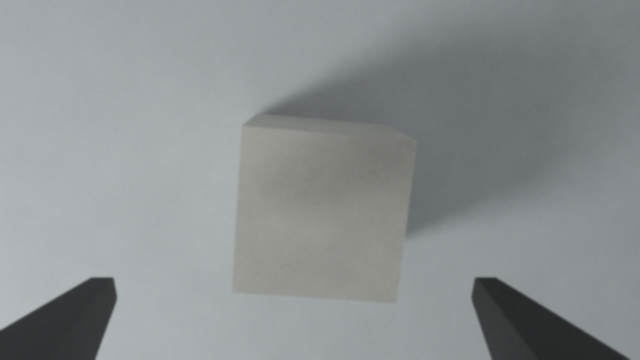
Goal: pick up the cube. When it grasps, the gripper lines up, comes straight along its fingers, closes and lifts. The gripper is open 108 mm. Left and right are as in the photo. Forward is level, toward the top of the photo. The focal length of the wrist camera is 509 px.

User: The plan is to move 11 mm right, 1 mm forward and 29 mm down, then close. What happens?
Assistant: The fingers miss it, and close on air.

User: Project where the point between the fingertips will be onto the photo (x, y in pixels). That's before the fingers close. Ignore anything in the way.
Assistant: (328, 251)
